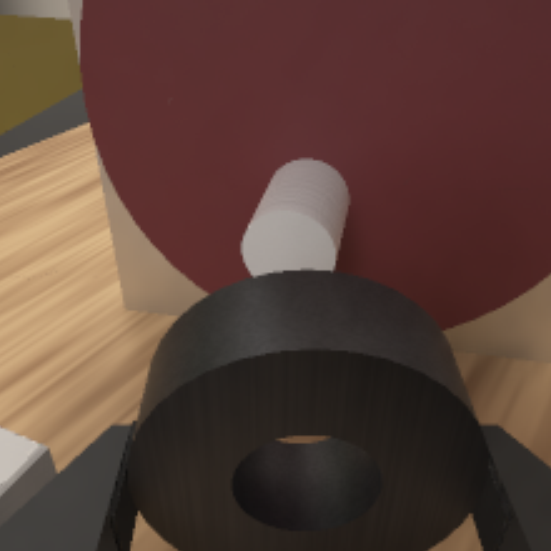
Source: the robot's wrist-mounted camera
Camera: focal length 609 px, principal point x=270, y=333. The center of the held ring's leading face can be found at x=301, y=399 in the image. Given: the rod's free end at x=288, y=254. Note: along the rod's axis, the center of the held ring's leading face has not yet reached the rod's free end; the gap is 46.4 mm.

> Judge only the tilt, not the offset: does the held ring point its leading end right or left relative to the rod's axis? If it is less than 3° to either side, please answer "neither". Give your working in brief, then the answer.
Leading end at x=301, y=399
10 mm back along its center line: x=304, y=440
If it were straight, that would be at x=292, y=440
The difference has a component of 11.7 px right
At about 5.95 px/mm, that's 11.7 / 5.95 = 2.0 mm
Its back end leans asin(2.0 / 10) = 12° that way, so its leading end points left
=> Left
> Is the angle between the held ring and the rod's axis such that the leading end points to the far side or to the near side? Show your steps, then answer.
Leading end at x=301, y=399
10 mm back along its center line: x=304, y=440
If it were straight, that would be at x=292, y=440
The difference has a component of 2.0 px to the near side
At about 3.98 px/mm, that's 2.0 / 3.98 = 0.5 mm
Its back end leans asin(0.5 / 10) = 3° that way, so its leading end points to the far side
=> Far side
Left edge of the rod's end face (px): x=242, y=241
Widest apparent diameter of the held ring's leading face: 309 px
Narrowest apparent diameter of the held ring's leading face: 225 px
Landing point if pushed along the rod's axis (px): x=333, y=265
